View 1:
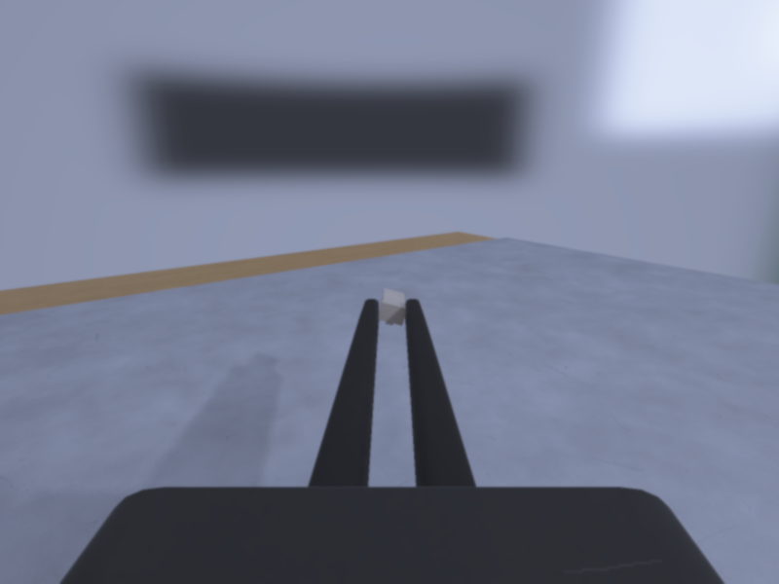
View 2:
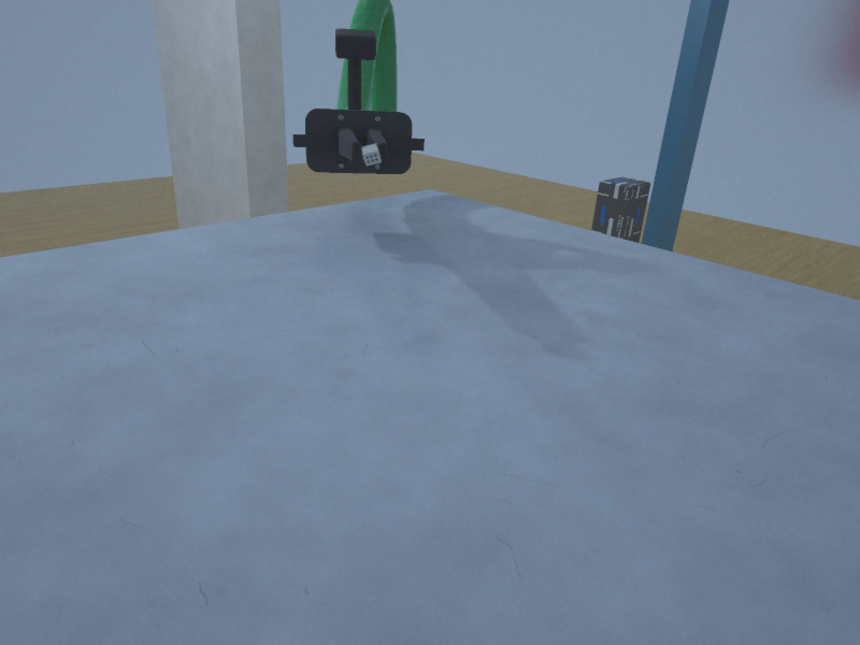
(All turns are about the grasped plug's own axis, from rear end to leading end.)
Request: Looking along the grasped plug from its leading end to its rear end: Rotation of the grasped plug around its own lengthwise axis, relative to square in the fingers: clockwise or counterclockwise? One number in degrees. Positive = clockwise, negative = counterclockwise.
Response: -15
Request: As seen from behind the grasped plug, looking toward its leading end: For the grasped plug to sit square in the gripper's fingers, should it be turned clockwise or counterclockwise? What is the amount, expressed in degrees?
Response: 15 degrees counterclockwise
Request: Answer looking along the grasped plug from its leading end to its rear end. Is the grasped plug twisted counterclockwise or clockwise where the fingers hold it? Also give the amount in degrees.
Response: 15 degrees counterclockwise
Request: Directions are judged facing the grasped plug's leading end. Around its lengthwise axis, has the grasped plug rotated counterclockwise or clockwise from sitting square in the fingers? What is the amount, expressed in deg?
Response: 15 degrees counterclockwise
